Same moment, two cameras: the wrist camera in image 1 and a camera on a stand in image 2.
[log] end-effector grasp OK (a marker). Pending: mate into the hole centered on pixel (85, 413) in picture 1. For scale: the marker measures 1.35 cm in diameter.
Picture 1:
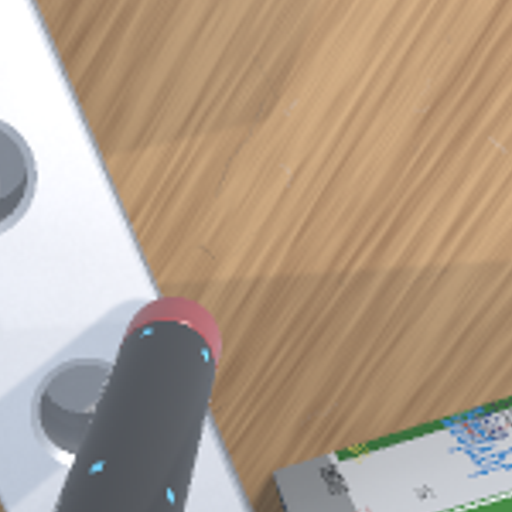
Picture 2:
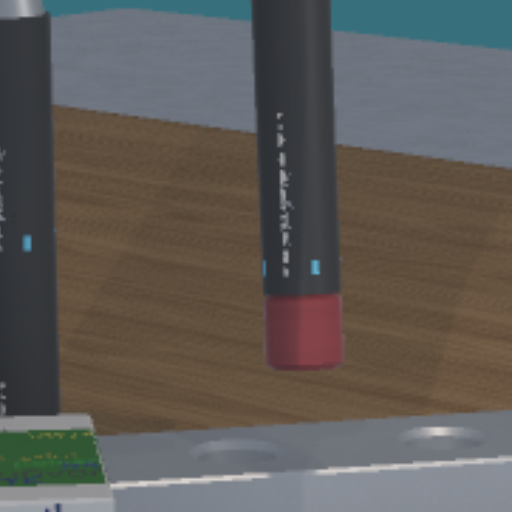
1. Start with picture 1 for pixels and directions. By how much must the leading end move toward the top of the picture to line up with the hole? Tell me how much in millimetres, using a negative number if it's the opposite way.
-14.9

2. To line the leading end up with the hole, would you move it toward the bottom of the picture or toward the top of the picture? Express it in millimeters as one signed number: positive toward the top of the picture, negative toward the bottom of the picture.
-14.9

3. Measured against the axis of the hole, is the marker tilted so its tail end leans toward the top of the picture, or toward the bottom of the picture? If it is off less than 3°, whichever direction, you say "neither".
down
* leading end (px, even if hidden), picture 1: (172, 343)
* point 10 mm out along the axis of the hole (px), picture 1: (86, 430)
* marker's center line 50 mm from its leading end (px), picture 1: (133, 467)
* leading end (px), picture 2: (305, 368)
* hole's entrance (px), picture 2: (237, 451)
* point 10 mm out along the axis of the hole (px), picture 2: (236, 396)
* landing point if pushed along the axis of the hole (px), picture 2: (305, 471)
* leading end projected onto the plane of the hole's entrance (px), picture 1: (165, 316)
